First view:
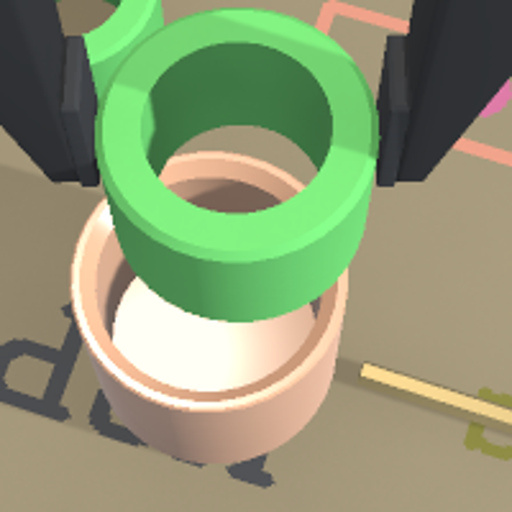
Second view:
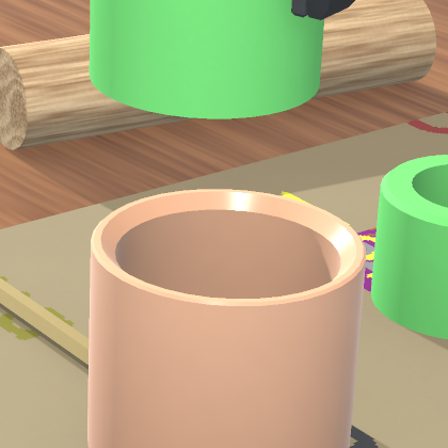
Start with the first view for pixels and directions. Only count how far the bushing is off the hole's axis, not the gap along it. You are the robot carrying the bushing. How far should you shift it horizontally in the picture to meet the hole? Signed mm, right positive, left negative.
-4.6 mm
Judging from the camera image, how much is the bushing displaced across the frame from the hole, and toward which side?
4.6 mm toward the right
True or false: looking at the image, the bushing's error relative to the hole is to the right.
True
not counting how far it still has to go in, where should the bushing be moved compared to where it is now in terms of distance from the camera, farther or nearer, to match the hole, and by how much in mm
nearer, 0.7 mm
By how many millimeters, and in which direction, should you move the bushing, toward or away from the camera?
0.7 mm toward the camera
